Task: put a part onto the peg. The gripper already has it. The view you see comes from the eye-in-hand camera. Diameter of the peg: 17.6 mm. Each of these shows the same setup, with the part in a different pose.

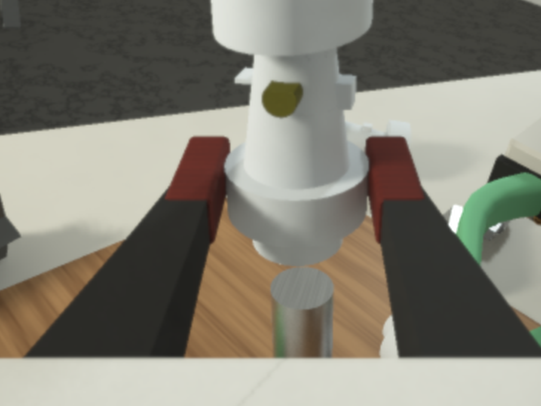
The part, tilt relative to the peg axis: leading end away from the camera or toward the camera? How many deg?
0.0 degrees
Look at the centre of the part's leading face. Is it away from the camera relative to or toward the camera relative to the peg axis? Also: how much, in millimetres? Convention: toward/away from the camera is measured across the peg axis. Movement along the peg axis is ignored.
toward, 11.5 mm
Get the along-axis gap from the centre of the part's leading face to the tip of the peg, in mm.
24.9 mm

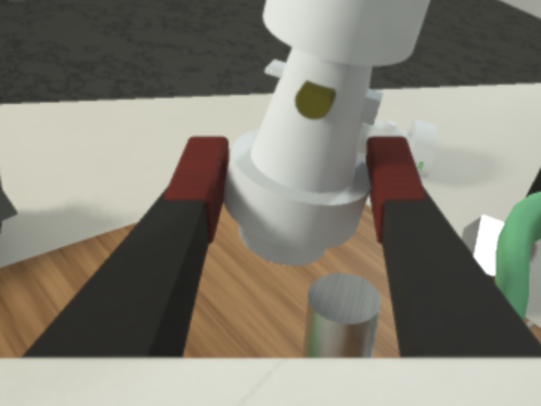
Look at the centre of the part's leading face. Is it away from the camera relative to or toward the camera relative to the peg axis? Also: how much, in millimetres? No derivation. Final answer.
away, 6.0 mm
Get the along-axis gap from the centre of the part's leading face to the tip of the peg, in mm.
11.6 mm
